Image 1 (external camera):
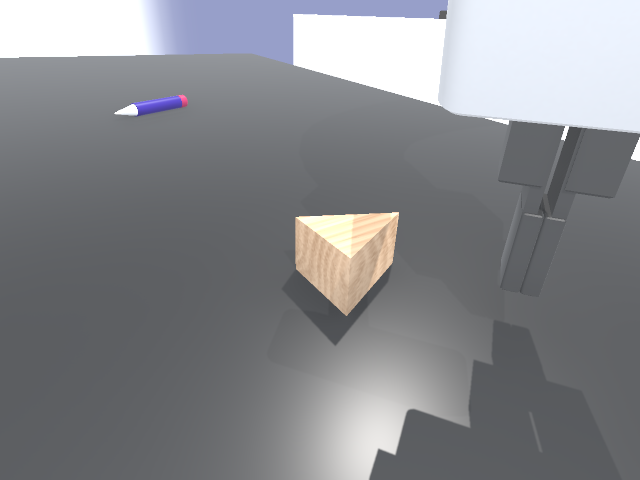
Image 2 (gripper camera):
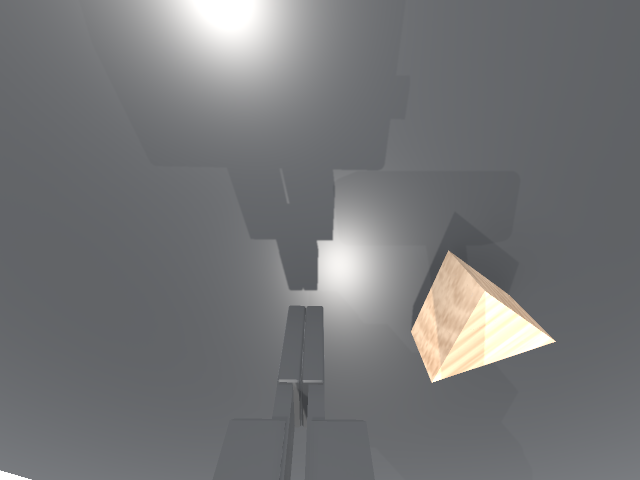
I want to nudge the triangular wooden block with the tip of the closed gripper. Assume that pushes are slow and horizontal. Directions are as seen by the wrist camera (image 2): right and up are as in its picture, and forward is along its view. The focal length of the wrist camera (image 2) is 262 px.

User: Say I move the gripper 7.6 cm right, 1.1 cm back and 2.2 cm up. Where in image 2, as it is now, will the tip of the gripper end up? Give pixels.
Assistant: (496, 280)

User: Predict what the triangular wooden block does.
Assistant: It slides, and turns clockwise by about 35° (seen from above).

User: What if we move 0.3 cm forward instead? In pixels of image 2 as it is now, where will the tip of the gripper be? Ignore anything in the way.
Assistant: (306, 324)
